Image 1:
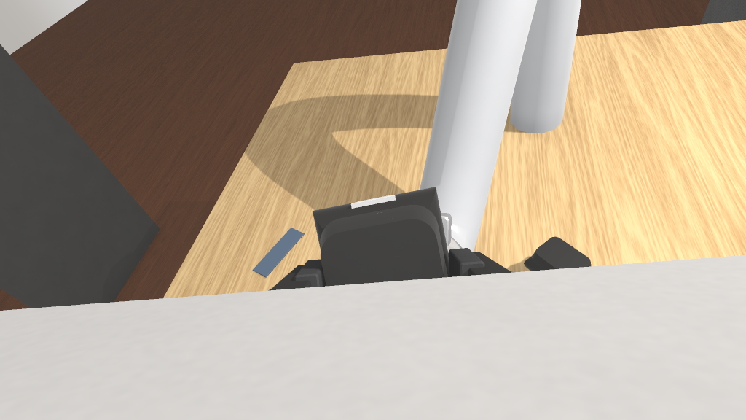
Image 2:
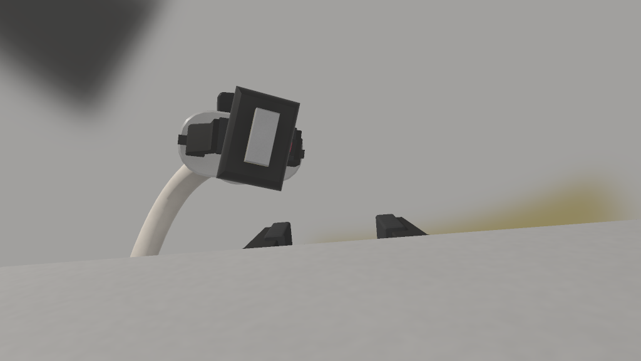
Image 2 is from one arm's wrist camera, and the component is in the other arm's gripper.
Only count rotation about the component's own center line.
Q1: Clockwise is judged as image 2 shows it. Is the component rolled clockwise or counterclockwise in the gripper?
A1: Clockwise
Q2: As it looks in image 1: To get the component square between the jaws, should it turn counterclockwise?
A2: No
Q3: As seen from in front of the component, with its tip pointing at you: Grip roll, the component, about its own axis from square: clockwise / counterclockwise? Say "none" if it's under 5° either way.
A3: Clockwise
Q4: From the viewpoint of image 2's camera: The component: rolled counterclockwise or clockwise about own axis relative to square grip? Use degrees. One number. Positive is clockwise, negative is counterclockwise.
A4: 6
